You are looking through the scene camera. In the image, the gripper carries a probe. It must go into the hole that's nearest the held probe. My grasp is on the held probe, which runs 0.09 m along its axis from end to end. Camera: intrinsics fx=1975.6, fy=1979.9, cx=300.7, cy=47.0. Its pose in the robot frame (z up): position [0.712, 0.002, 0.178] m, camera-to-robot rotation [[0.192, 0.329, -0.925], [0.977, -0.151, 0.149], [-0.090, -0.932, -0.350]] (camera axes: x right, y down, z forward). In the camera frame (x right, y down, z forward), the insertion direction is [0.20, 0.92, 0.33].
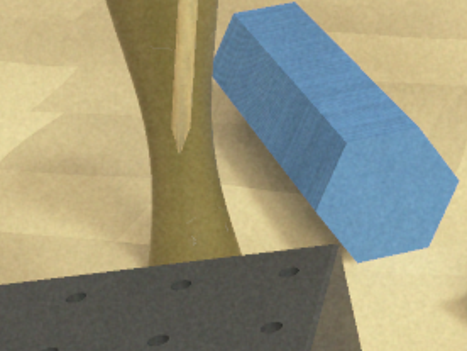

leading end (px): (179, 152)
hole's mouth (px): (181, 285)
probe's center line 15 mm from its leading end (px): (184, 65)
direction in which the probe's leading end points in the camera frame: [-0.07, 0.93, 0.37]
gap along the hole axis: 23.4 mm
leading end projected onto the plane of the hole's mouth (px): (210, 282)

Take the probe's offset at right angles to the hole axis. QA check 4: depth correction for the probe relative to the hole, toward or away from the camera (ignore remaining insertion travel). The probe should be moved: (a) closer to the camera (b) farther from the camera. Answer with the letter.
b

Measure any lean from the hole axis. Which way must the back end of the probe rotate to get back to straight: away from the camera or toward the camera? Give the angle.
Away from the camera, 4°

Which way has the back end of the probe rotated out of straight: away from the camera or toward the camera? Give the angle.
Toward the camera, 4°

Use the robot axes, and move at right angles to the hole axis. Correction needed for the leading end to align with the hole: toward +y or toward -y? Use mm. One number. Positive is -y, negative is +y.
4.8

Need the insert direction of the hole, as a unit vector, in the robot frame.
[0.04, 0.11, -0.99]

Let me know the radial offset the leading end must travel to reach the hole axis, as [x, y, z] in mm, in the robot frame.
[-1.8, -4.8, -0.6]

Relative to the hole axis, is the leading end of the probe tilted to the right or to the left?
left

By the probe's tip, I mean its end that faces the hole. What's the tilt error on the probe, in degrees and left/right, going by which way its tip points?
15° left

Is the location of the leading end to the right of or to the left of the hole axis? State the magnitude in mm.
4.9 mm right

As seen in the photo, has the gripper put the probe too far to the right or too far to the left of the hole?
It has put it too far to the right.

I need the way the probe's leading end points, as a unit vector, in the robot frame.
[-0.05, -0.16, -0.99]
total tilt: 16°
